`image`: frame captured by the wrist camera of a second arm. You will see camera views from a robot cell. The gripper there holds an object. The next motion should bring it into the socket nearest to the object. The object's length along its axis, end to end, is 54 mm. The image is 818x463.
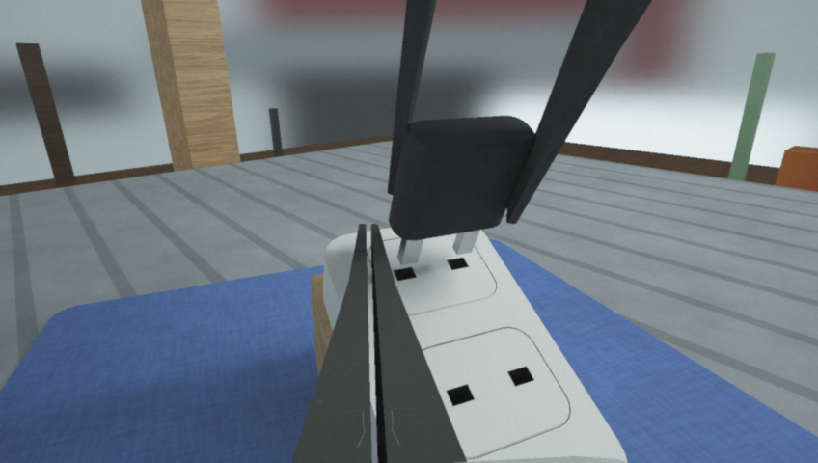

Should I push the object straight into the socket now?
Yes. It's lined up and straight, so push it straight in.

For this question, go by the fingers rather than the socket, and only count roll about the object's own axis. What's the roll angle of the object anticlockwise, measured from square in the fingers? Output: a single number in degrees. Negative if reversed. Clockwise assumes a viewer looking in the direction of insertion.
+31.0

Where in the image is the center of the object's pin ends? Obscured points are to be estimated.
(435, 255)

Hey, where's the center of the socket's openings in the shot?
(432, 268)

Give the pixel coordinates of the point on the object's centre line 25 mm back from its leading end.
(450, 205)

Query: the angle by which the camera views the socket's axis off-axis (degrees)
41.8

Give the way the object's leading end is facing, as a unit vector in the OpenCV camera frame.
[-0.16, 0.69, 0.70]

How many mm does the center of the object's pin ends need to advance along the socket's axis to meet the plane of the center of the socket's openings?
8 mm
